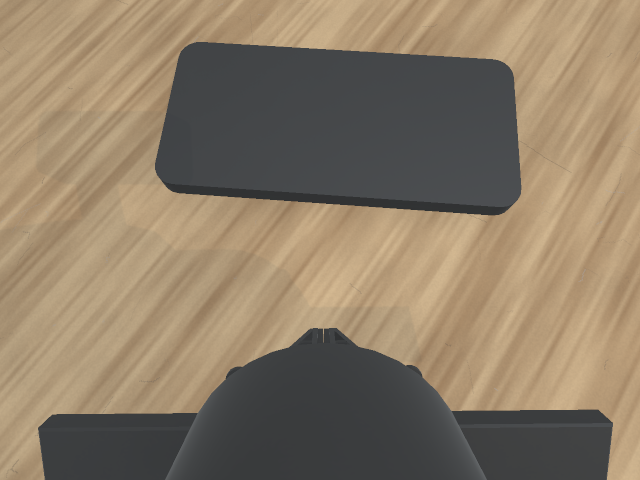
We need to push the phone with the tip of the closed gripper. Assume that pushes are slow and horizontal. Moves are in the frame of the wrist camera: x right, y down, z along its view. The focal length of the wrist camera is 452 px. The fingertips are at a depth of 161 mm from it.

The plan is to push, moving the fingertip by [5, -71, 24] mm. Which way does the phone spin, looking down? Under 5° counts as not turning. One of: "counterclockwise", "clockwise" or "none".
none
